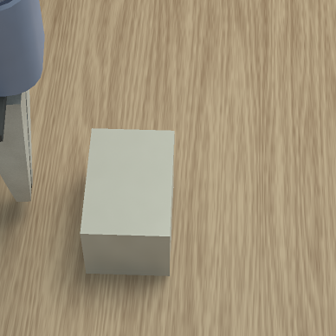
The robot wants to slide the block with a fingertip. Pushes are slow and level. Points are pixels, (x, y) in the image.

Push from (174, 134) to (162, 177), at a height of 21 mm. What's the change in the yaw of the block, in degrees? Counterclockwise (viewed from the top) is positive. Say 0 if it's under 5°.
-12

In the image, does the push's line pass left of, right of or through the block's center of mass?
Right of it

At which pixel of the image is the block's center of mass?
(130, 201)
